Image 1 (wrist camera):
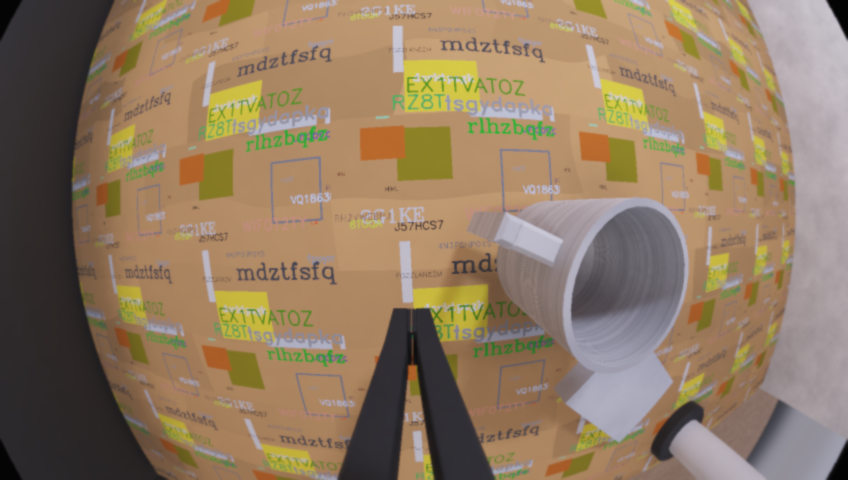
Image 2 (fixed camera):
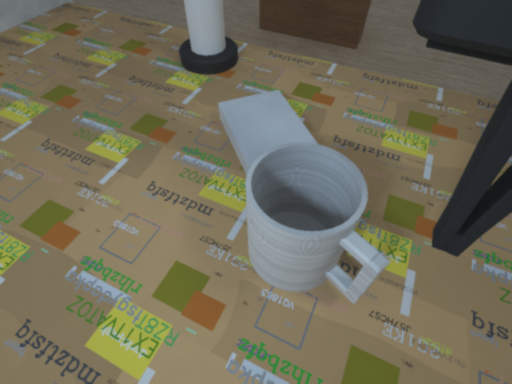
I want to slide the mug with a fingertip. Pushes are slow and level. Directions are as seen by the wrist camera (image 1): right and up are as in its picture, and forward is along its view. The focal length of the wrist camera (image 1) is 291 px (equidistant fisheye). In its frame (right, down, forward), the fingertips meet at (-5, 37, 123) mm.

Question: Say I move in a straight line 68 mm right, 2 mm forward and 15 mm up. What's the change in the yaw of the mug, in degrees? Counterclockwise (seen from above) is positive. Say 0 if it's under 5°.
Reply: 0

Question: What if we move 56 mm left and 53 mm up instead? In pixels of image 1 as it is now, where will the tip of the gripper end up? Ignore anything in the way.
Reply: (289, 204)
